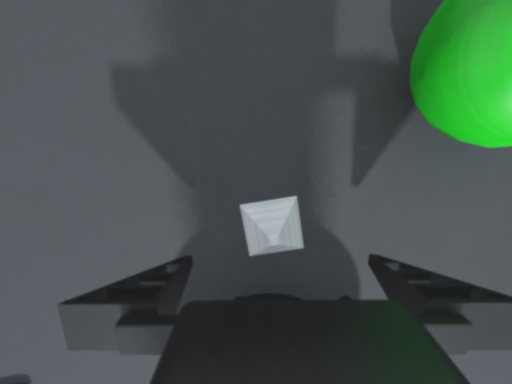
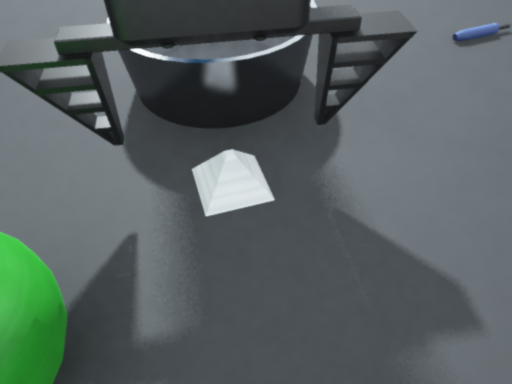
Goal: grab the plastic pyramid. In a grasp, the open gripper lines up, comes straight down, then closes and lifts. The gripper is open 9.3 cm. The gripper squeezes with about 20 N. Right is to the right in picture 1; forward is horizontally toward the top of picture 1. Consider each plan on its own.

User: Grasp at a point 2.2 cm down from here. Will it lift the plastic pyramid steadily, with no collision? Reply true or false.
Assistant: false

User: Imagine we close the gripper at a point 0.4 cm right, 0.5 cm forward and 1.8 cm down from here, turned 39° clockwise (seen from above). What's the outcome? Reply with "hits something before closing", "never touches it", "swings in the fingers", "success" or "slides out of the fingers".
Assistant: slides out of the fingers

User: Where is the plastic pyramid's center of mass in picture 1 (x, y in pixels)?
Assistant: [272, 230]

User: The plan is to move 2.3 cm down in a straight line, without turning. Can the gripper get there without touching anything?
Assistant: Yes.

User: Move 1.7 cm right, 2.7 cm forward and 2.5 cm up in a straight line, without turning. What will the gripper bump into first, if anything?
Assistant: Nothing

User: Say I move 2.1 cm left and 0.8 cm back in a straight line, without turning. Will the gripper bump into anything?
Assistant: No
